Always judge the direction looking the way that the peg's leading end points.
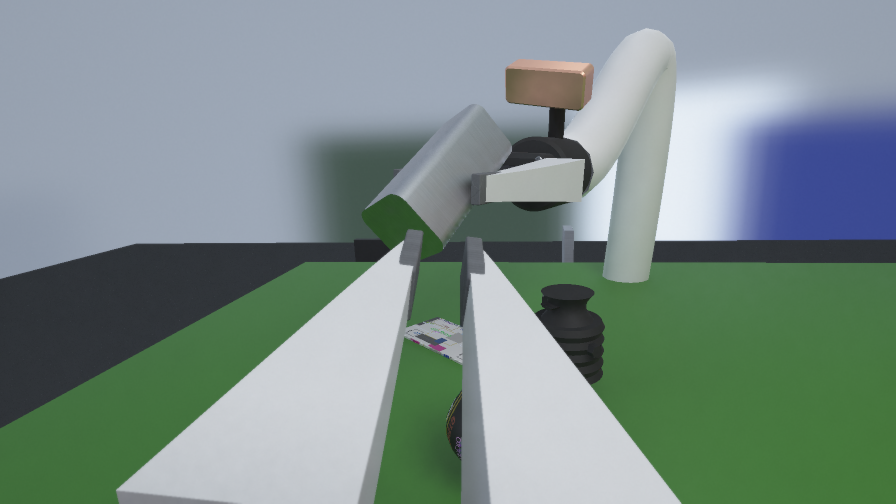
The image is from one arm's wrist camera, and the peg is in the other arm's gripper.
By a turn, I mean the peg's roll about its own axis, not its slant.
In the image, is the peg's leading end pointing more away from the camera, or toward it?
toward
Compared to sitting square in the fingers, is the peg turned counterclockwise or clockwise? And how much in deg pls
clockwise, 28.9°
